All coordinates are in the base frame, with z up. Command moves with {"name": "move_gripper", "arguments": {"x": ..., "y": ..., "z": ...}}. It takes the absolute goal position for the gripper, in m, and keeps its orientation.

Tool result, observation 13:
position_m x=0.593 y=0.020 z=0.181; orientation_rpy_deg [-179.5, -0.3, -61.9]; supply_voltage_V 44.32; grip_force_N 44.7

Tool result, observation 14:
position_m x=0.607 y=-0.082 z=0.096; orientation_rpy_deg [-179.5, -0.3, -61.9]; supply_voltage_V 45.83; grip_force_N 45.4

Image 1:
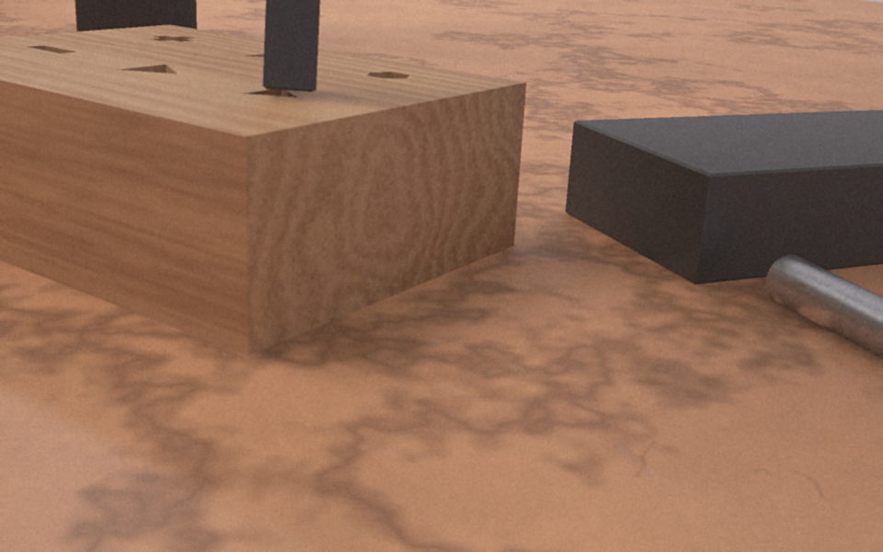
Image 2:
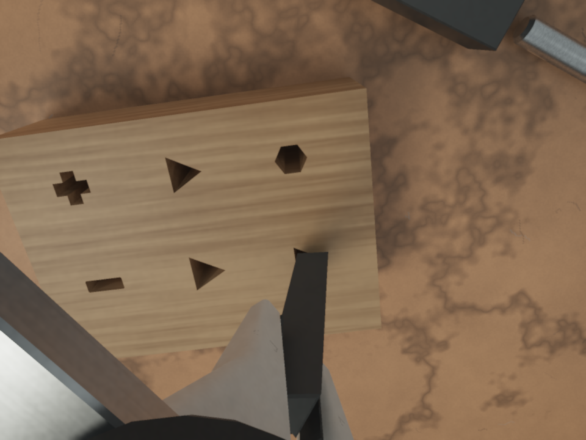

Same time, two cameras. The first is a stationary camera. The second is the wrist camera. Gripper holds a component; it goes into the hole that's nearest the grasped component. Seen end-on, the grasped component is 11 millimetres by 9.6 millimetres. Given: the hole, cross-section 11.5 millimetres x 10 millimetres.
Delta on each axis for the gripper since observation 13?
x=0.014 y=-0.102 z=-0.085
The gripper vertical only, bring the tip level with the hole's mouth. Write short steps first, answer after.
Now at x=0.607 y=-0.082 z=0.096
Move by x=0.000 y=0.000 z=-0.001
x: 0.607 + 0.000 = 0.607
y: -0.082 + 0.000 = -0.082
z: 0.096 - 0.001 = 0.095
So: {"name": "move_gripper", "arguments": {"x": 0.607, "y": -0.082, "z": 0.095}}
